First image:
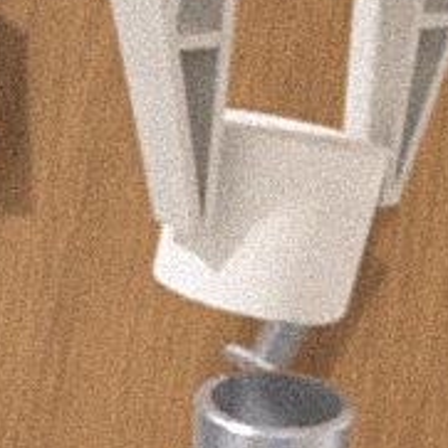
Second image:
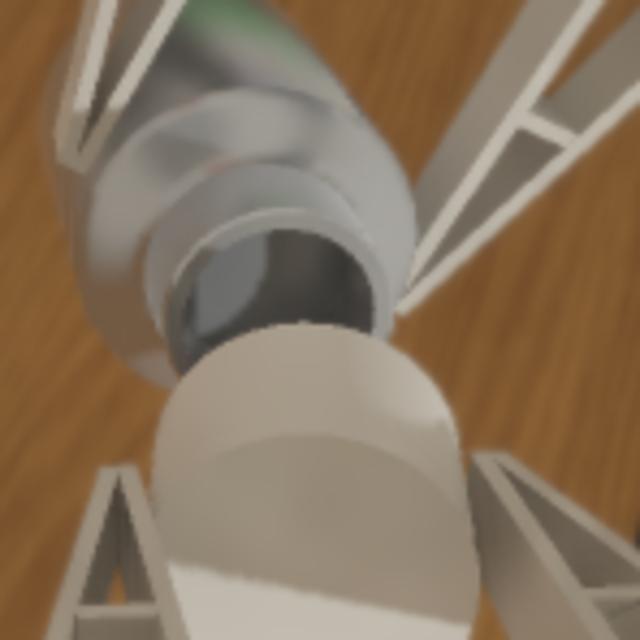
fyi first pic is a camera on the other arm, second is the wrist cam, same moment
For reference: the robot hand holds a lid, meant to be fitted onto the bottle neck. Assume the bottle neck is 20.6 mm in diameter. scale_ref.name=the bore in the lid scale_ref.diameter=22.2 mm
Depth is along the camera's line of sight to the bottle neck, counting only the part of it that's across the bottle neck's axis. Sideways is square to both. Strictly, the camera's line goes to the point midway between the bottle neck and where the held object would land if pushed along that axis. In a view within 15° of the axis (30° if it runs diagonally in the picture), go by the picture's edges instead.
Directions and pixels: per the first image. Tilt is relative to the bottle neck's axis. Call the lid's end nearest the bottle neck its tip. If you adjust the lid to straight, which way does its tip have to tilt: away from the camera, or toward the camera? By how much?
Away from the camera, 6.3 degrees

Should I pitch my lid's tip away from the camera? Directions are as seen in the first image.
Yes.

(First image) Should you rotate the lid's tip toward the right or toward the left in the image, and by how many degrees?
Toward the right, 9.0°

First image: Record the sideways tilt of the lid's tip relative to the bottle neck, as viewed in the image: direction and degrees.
Left, 9.0°

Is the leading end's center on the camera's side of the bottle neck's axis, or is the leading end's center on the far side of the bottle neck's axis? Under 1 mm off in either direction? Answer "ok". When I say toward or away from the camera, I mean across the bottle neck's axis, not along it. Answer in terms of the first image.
Far side

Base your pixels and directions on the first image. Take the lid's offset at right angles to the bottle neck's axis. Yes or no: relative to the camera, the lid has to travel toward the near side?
Yes

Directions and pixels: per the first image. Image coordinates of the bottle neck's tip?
(275, 399)

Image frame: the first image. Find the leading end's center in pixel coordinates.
(247, 291)

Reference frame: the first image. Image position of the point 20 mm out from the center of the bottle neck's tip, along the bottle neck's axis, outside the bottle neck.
(290, 252)

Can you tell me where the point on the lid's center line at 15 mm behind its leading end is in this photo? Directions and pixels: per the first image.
(276, 178)

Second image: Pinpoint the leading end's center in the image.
(304, 458)

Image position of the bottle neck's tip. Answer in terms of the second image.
(278, 318)

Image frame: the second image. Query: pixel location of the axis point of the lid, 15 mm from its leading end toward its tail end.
(306, 544)

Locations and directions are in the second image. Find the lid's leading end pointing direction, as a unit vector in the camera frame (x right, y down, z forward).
[0.19, -0.38, 0.90]

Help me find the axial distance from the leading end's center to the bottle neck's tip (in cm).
1.24

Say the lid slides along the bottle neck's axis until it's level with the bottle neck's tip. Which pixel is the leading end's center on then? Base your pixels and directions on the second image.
(276, 394)

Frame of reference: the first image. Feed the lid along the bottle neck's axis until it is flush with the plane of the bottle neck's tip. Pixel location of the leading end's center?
(240, 378)

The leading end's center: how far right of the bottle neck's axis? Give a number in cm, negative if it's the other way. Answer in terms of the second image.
-0.30

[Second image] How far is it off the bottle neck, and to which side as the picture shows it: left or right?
3.0 mm to the left
